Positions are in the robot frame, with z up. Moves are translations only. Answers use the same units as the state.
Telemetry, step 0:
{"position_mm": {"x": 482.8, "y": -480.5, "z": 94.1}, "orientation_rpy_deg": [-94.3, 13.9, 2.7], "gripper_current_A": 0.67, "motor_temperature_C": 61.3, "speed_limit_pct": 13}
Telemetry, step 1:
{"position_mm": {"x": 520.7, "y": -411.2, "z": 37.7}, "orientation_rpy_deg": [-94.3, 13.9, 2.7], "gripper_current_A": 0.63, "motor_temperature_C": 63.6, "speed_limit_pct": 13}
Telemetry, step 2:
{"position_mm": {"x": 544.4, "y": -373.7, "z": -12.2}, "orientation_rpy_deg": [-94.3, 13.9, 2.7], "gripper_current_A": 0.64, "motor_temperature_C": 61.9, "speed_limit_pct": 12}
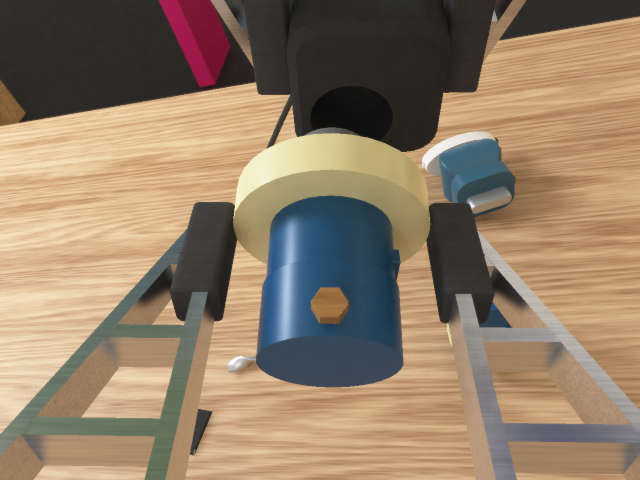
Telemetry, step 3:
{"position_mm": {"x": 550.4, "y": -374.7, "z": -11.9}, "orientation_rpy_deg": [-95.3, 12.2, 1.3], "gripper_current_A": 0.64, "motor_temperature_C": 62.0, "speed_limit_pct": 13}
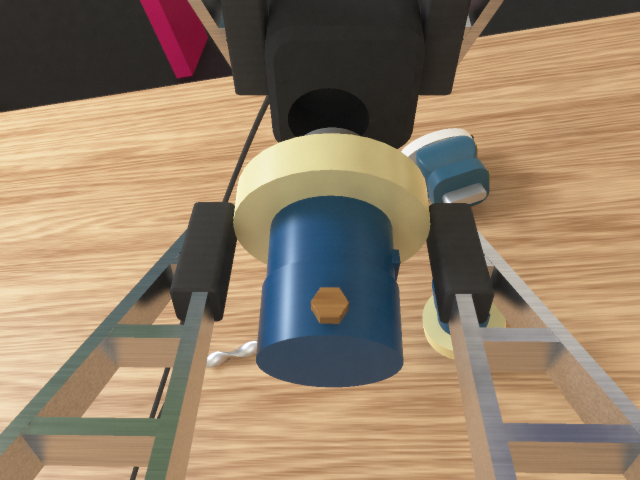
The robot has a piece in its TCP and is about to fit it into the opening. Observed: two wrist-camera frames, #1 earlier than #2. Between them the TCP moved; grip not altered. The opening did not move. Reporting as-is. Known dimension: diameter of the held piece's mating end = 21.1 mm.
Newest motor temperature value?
62.0 C
